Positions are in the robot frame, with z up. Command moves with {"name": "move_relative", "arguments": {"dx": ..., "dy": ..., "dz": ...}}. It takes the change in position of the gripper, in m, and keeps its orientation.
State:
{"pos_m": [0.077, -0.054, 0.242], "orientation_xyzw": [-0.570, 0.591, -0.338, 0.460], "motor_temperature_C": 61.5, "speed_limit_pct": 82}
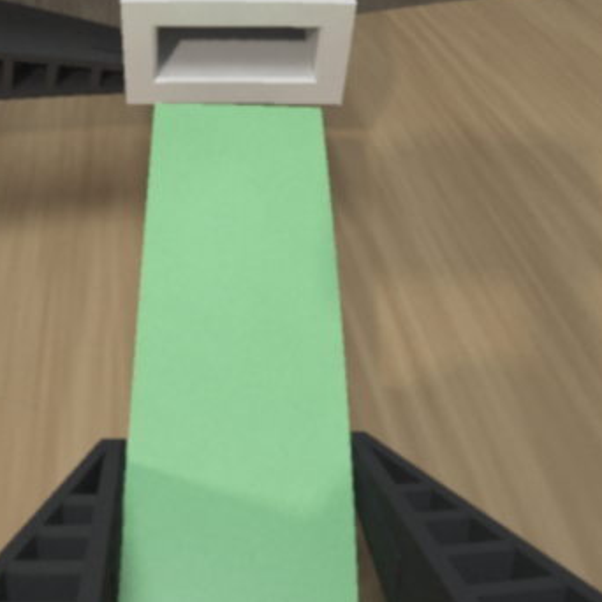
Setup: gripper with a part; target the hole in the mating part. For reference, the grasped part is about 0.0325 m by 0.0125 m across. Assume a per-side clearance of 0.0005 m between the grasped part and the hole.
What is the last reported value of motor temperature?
61.5 C
